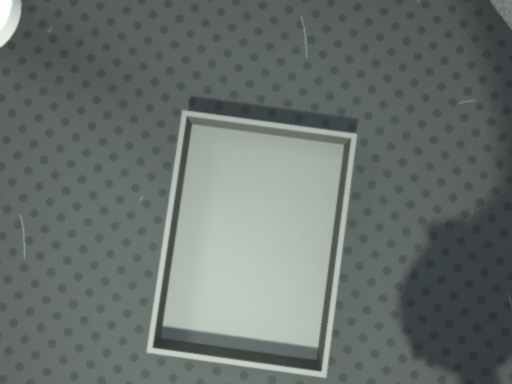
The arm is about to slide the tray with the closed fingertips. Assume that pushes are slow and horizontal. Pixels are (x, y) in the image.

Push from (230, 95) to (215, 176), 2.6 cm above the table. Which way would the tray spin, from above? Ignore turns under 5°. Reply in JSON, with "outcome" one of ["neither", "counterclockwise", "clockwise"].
{"outcome": "counterclockwise"}
